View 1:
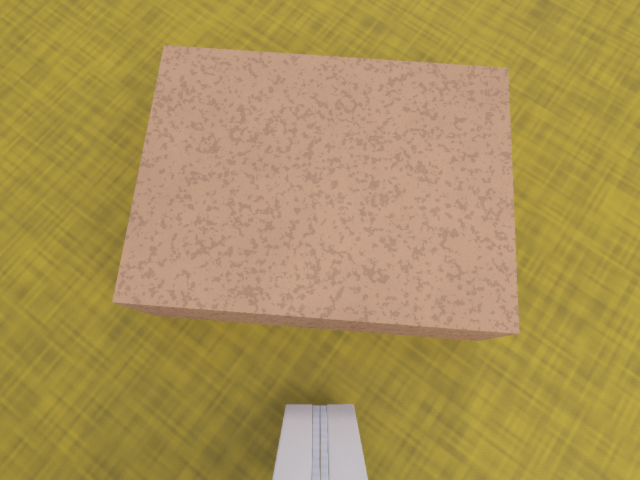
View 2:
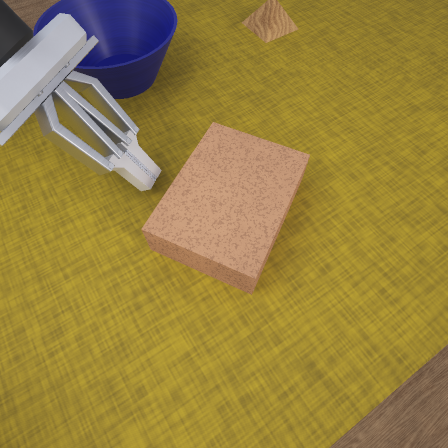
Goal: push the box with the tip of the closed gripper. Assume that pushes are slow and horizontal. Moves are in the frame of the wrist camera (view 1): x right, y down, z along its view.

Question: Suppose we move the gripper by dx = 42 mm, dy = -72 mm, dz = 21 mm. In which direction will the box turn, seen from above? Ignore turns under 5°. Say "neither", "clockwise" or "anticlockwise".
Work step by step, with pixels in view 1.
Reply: The push goes from (319, 422) to (424, 222).
In view 1, it goes mostly up.
The center of mass is at (324, 196). Projected to the push's height, it's at (324, 205).
The push's line passes right of the center of mass.
Pushing up, right of the center of mass, turns it counterclockwise.
Answer: anticlockwise

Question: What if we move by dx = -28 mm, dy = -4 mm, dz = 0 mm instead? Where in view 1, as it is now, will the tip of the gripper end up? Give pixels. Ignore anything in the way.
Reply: (242, 411)
